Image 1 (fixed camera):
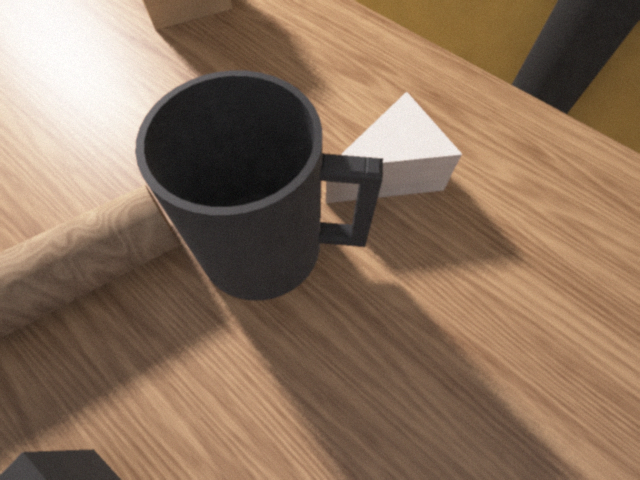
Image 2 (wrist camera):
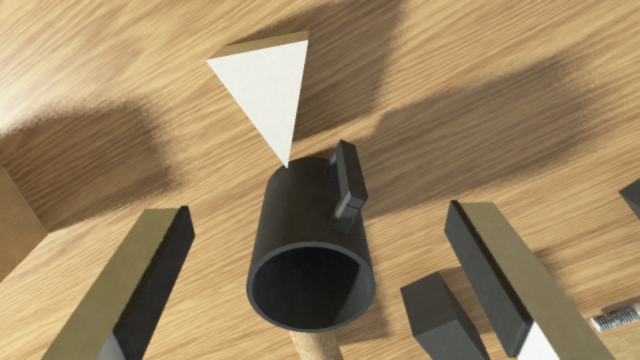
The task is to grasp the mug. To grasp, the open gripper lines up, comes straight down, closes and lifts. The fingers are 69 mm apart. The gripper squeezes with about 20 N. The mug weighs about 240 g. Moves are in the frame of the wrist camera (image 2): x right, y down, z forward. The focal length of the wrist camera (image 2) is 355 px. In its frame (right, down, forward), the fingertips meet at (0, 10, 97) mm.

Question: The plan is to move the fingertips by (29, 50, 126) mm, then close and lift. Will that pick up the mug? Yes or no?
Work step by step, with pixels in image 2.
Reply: Open fingertips: (311, 276) and (421, 274)
Their height above the table: 94 mm
Way in: clear.
The fingers overlap it by 9 mm from their tips.
Width at the pads: 4 mm
Once gripped, the pads press on it about 5° from head-on.
Weight: about 240 g
Center of mass: (314, 224), 36 mm horizontally from the middle of where it's gripped
The pads can hold that.
Answer: Yes
